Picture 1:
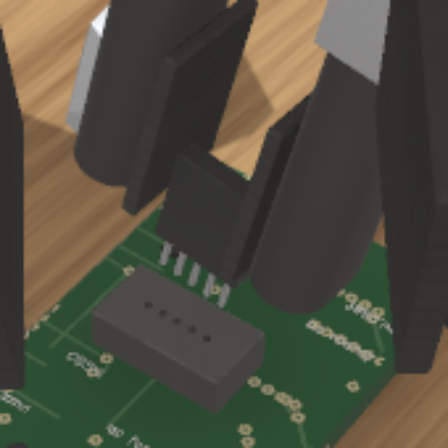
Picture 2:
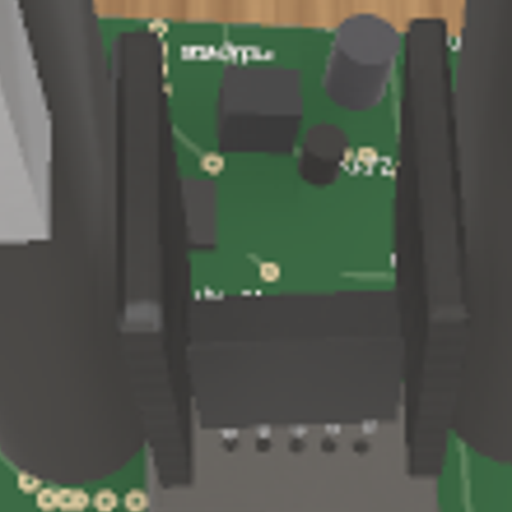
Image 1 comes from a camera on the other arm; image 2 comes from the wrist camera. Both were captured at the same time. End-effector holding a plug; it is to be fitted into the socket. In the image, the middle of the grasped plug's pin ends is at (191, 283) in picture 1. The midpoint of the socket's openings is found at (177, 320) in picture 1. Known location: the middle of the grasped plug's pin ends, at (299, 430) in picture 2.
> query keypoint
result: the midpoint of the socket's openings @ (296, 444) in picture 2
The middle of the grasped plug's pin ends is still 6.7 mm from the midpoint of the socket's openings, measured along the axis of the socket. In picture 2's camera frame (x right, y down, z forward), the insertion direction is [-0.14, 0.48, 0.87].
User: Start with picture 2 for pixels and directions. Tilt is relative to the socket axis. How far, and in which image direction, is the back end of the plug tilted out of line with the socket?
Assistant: 7° to the left
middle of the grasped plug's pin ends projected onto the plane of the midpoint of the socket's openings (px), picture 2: (285, 466)
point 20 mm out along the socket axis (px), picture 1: (179, 220)
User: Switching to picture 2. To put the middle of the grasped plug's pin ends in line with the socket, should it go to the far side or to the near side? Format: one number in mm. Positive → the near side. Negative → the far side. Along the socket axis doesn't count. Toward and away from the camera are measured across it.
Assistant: -2
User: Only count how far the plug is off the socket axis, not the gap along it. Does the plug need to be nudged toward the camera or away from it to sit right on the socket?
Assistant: Away from it
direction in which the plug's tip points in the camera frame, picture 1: [-0.21, 0.67, 0.71]
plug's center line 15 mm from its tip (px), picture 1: (216, 209)
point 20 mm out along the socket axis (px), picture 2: (342, 321)
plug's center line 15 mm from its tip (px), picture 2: (295, 355)
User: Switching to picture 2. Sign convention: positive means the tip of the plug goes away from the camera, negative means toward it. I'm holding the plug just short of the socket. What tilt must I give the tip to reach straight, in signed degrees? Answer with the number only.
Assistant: -9
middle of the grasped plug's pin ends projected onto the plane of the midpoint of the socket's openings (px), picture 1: (191, 315)
